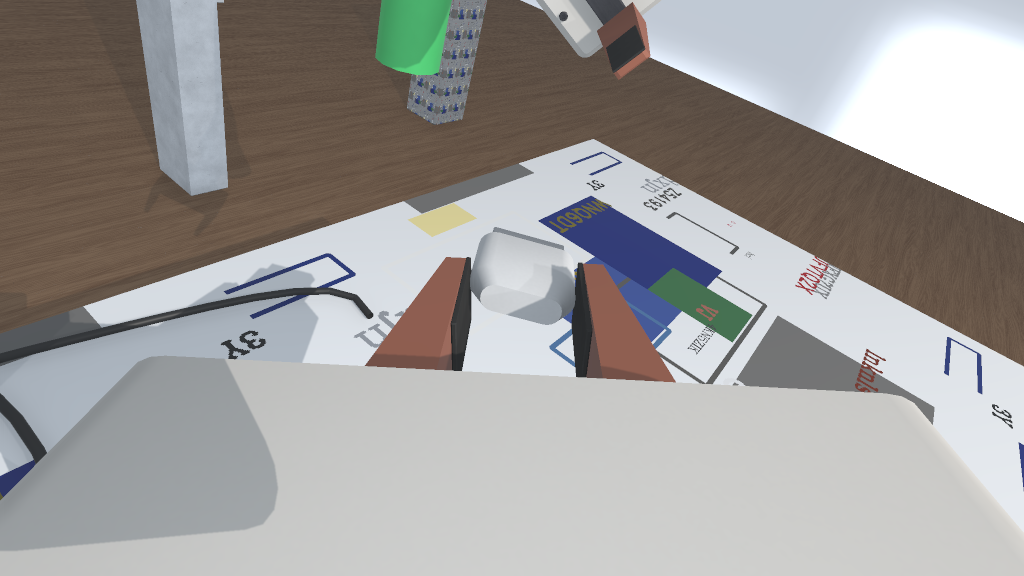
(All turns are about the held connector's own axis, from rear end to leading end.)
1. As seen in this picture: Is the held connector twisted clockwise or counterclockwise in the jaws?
Clockwise

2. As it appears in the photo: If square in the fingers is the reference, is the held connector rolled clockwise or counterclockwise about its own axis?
Clockwise
